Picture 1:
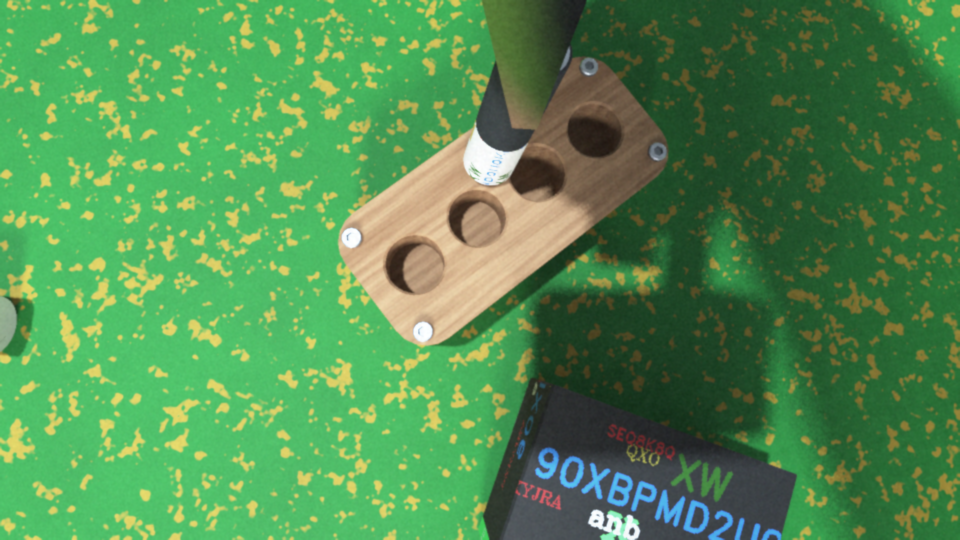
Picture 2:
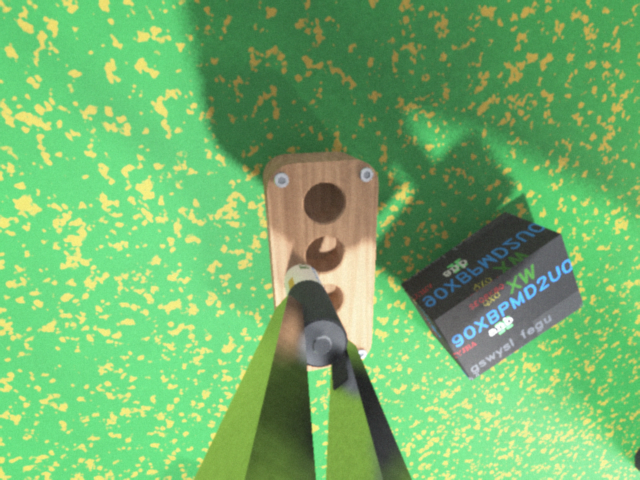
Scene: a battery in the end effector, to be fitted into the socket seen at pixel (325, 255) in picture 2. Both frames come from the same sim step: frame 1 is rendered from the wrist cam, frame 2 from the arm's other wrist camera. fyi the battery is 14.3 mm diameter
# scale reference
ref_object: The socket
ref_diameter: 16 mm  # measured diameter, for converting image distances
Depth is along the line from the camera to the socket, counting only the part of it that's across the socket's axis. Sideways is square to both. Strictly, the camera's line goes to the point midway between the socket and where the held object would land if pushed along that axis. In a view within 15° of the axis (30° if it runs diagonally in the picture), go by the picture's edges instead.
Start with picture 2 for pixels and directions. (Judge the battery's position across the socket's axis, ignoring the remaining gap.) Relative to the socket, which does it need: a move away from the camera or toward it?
toward

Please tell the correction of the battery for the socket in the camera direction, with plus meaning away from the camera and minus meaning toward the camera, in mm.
-5.7 mm

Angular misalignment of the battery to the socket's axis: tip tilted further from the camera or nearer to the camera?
further

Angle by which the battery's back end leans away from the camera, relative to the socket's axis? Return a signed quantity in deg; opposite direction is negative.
-10
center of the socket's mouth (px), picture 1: (537, 172)
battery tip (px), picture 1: (488, 162)
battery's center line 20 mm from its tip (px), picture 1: (504, 125)
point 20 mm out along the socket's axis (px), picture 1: (552, 148)
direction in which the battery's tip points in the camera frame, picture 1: [-0.18, 0.27, 0.95]
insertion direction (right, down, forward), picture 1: [-0.08, 0.13, 0.99]
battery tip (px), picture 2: (301, 280)
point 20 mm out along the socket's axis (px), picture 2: (338, 278)
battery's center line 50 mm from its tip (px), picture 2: (321, 343)
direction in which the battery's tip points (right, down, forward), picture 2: [-0.16, -0.21, 0.97]
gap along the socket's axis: 1.3 mm
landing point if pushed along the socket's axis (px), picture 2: (301, 279)
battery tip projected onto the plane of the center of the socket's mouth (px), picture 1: (488, 163)
